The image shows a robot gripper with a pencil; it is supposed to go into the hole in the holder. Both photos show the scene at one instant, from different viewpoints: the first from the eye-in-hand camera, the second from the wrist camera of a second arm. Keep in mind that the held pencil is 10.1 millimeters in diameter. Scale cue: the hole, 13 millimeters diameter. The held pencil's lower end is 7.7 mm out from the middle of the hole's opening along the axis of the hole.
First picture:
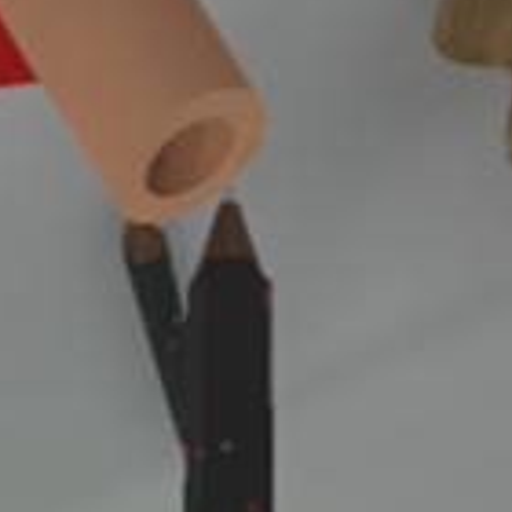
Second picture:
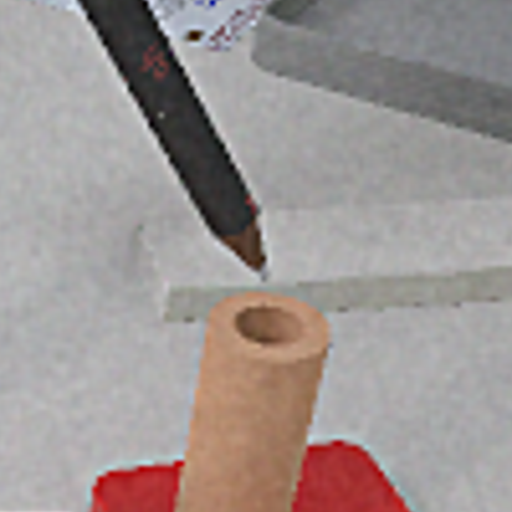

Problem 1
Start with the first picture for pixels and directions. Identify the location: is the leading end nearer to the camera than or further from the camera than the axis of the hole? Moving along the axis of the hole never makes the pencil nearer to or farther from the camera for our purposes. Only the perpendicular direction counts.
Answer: Nearer

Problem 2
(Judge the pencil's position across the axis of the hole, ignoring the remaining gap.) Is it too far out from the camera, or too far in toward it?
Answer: Too far in toward the camera, 3 mm.

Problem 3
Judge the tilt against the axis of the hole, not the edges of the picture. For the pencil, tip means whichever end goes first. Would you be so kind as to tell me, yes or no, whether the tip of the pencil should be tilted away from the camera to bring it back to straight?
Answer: No

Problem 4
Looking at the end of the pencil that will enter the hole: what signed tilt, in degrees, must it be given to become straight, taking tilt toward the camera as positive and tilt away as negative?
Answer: 24.9°

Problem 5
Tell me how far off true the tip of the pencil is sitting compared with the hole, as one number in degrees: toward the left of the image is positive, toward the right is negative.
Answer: -22.3°
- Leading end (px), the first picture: [229, 187]
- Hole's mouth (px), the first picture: [190, 158]
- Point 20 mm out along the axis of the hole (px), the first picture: [270, 288]
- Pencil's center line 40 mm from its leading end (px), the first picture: [228, 450]
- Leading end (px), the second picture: [266, 278]
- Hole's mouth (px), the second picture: [269, 325]
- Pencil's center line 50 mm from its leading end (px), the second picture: [149, 67]
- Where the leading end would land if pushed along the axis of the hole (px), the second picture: [259, 315]
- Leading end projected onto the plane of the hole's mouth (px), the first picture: [198, 137]
